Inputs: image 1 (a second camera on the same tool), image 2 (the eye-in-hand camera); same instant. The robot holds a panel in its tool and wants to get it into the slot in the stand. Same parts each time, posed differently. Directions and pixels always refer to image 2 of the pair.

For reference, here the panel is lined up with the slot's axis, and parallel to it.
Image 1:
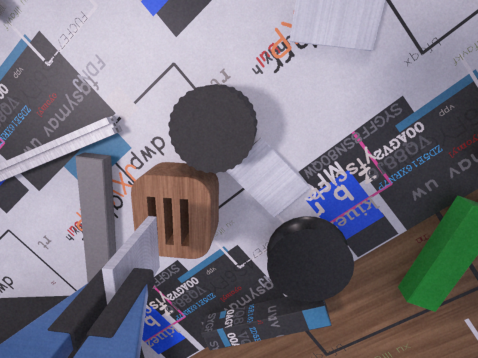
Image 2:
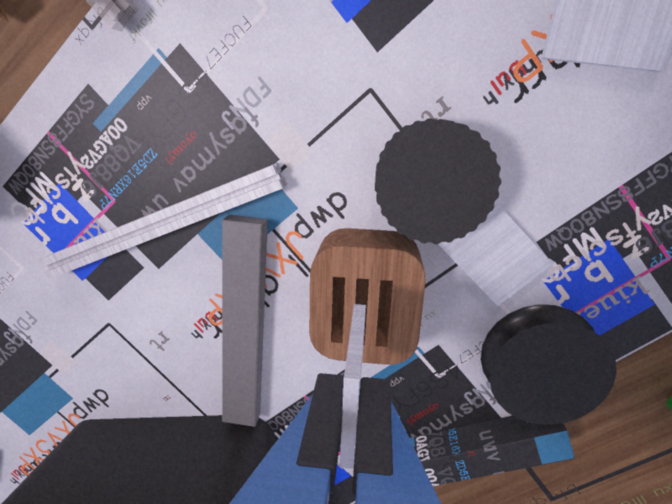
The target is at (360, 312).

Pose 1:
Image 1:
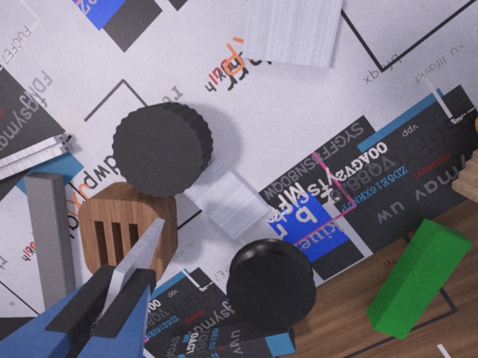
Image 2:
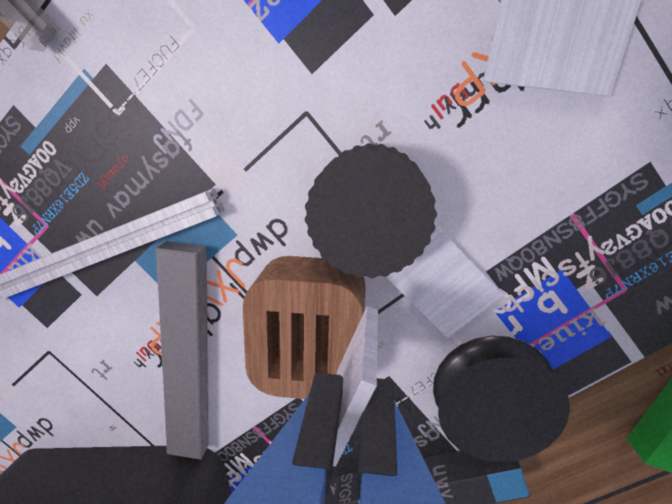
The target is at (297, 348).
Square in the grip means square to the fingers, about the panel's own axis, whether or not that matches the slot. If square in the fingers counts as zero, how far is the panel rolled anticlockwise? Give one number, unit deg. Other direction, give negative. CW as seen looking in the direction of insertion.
-19

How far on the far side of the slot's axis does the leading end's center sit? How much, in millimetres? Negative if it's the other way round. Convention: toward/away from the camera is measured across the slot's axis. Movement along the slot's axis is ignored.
-13

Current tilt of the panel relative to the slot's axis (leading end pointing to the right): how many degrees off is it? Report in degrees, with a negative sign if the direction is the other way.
0

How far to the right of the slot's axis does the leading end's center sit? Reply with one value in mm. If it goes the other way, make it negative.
21
